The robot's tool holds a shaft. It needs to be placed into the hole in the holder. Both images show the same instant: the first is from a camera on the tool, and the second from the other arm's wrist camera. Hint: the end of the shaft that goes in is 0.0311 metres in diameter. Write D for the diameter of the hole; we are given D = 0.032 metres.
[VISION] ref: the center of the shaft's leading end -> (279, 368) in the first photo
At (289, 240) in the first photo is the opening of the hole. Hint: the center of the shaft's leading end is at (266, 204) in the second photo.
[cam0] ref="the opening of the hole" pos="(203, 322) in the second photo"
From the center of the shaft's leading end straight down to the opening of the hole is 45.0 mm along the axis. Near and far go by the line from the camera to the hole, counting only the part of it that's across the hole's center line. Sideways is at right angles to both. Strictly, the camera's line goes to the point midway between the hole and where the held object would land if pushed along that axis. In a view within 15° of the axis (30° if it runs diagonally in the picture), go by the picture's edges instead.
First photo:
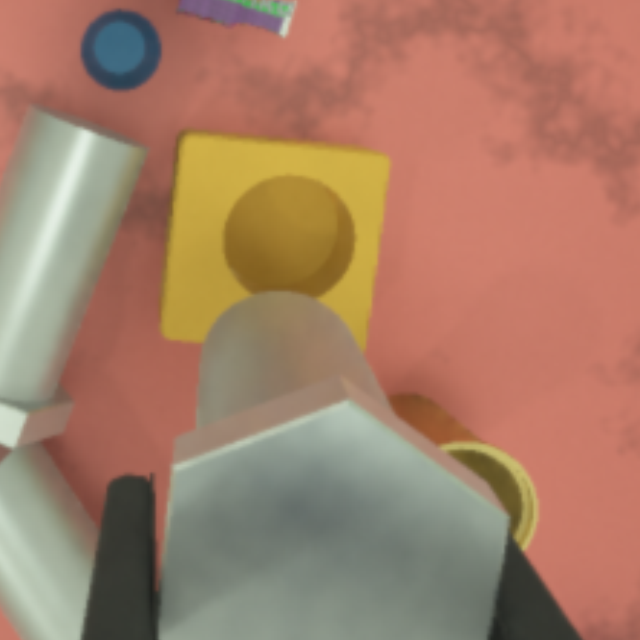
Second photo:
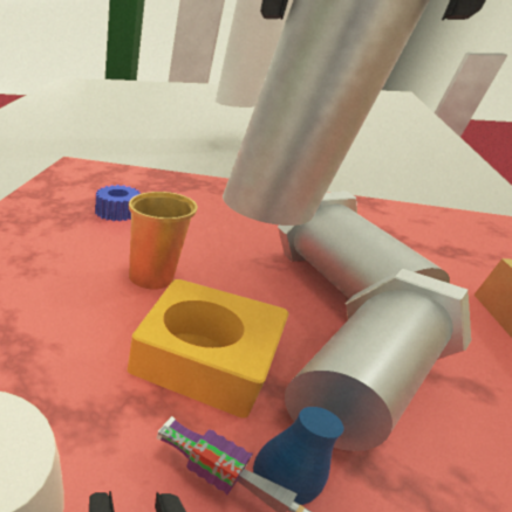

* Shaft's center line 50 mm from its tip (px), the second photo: (343, 32)
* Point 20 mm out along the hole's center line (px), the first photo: (304, 257)
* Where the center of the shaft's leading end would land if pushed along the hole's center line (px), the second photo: (233, 306)

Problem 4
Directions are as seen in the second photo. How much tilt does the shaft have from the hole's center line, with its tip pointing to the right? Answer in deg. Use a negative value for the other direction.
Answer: -5

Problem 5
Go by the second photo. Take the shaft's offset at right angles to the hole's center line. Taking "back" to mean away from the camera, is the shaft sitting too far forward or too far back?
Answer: too far back

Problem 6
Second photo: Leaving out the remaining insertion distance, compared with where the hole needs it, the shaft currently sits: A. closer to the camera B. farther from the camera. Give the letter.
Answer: B
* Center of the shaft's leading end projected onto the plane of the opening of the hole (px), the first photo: (249, 308)
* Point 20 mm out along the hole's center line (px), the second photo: (214, 281)
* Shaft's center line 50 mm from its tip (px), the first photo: (304, 482)

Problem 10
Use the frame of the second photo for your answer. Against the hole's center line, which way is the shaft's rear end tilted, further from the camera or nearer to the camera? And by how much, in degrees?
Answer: Nearer, 1°

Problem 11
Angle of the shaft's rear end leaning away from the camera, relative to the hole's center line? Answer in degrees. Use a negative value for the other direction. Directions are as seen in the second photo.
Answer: -1
